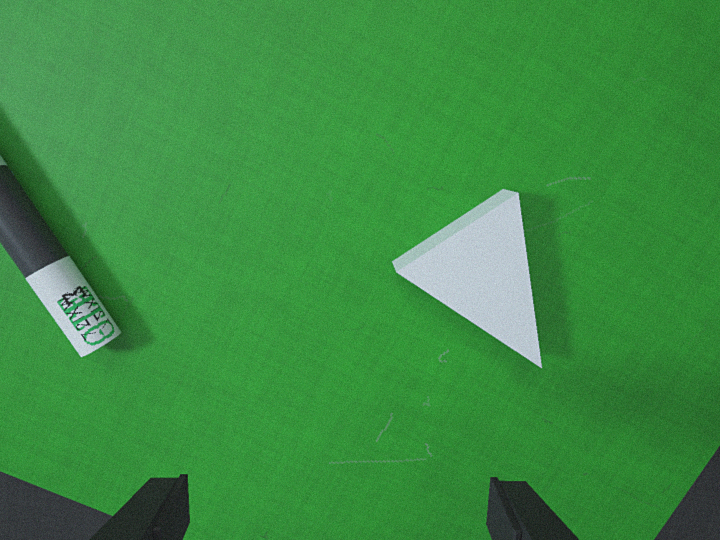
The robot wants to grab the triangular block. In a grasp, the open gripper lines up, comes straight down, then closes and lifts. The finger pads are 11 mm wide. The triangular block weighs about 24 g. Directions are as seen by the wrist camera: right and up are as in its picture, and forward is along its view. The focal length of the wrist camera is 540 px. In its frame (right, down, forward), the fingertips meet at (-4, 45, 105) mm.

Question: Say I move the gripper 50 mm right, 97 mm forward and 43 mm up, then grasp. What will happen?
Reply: A finger hits the triangular block on the way in.
